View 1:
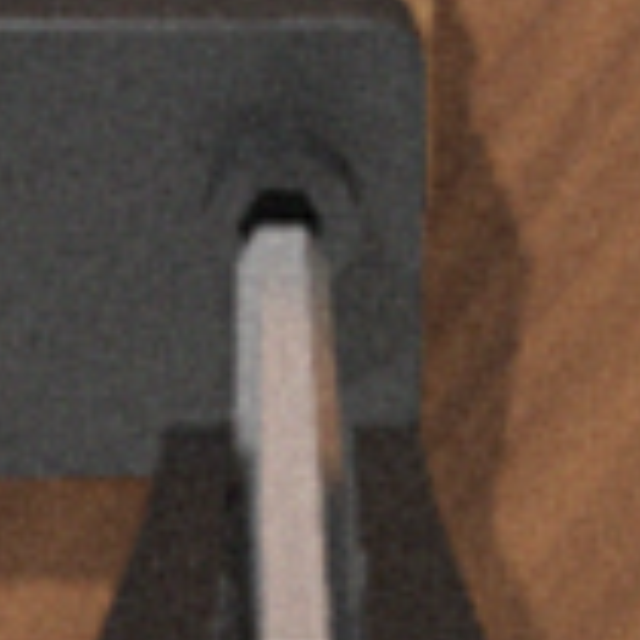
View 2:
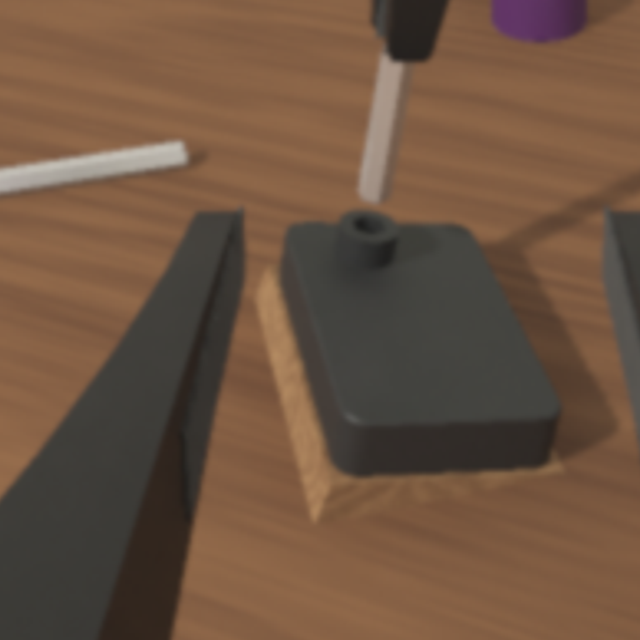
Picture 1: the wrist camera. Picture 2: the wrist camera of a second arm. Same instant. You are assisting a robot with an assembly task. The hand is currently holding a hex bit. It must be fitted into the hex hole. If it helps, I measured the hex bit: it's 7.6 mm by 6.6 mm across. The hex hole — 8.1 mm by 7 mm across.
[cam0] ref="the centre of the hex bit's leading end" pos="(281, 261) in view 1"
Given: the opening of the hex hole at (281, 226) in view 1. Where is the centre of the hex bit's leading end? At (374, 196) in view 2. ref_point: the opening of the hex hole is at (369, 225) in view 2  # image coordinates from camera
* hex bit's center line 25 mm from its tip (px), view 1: (286, 397)
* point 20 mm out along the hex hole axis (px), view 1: (285, 325)
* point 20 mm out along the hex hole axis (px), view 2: (382, 146)
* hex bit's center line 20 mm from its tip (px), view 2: (388, 117)
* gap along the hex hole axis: 7 mm
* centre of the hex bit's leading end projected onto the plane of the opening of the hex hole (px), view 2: (369, 225)
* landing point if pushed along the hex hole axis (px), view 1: (280, 226)
